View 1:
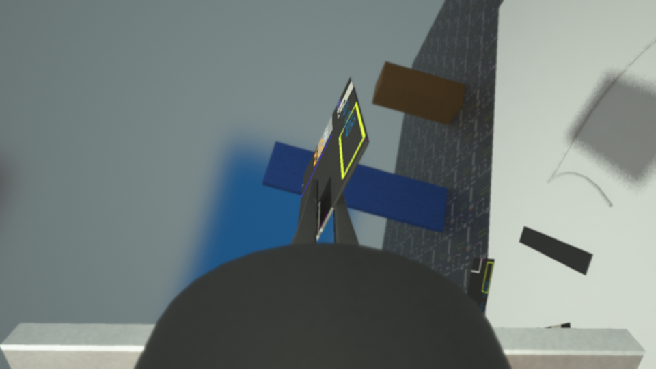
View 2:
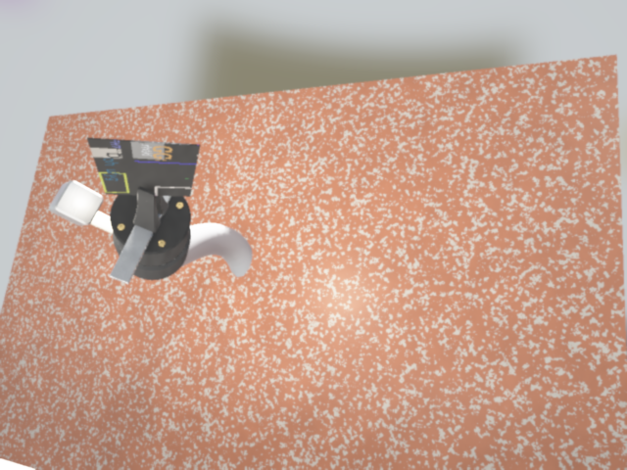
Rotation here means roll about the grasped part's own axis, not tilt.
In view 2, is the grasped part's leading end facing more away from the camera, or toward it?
toward
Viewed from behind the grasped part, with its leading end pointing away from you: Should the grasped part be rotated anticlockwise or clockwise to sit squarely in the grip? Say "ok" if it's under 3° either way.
anticlockwise
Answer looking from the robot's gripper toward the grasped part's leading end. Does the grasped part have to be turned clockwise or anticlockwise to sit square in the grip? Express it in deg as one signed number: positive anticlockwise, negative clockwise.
+23.8
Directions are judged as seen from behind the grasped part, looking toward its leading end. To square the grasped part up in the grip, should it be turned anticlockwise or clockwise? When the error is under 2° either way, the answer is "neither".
anticlockwise
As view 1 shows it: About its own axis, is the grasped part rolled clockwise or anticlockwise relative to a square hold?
clockwise
